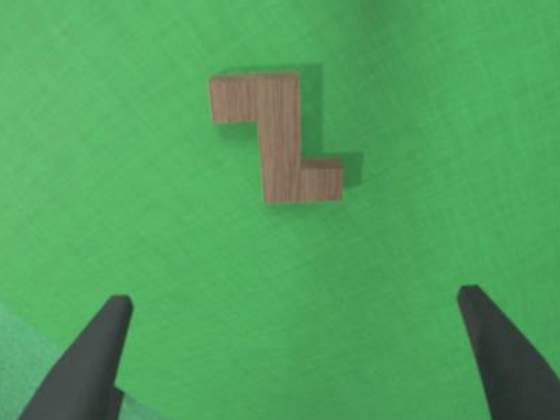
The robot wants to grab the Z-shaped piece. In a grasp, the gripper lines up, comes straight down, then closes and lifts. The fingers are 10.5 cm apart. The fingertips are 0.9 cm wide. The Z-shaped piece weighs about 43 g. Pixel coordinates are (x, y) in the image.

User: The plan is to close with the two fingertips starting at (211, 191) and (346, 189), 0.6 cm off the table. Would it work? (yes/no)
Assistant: yes
